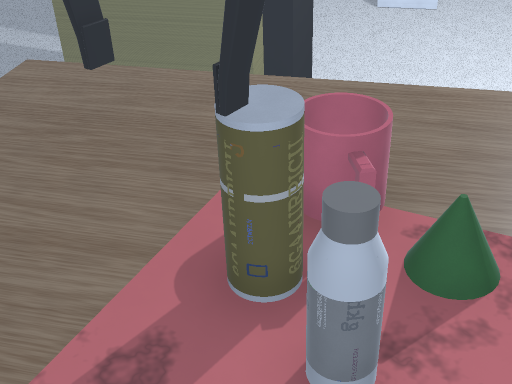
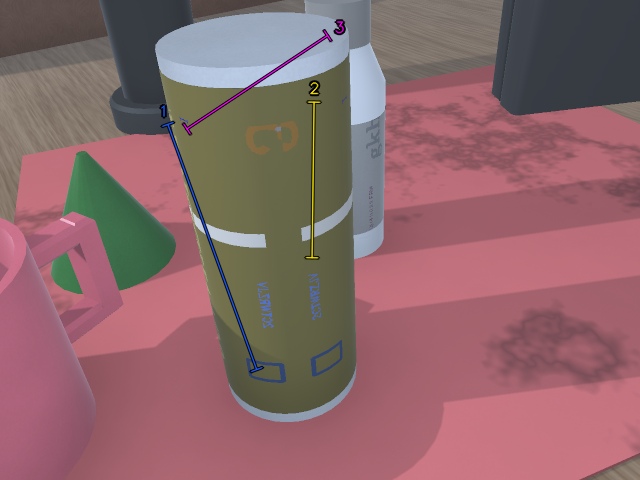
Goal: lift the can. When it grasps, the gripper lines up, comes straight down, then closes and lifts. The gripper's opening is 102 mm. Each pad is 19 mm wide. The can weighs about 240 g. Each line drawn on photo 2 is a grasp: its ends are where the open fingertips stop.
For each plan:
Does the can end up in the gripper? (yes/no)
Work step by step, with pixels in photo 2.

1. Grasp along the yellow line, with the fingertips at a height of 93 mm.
Open fingertips: (314, 102) and (312, 257)
Way in: clear.
The fingers overlap it by 41 mm from their tips.
Width at the pads: 51 mm
Once gripped, the pads press on it about 10° from head-on.
Weight: about 240 g
Center of mass: (276, 235), 15 mm horizontally from the middle of where it's gripped
The pads can hold that.
Answer: yes
